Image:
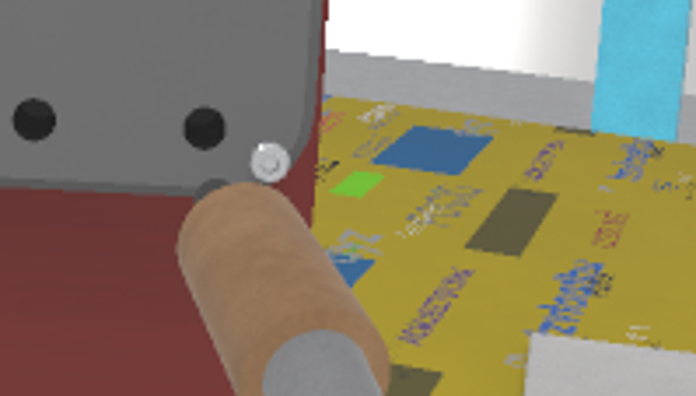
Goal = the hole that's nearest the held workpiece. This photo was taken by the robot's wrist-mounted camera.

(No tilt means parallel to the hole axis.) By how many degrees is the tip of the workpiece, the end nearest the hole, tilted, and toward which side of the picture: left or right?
8° to the left
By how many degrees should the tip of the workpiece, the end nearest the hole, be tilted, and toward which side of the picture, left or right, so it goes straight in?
8° to the right
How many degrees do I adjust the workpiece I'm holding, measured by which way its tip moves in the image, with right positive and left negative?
8°
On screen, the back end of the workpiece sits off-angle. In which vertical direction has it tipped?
Down
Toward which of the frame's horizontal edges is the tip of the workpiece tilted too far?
Toward the top edge
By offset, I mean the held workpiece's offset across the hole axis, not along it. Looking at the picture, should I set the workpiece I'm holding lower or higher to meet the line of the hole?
higher
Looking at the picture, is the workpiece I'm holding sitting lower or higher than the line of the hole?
lower
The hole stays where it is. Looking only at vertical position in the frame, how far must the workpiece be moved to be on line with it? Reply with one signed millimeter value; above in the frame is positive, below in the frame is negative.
+3.2 mm
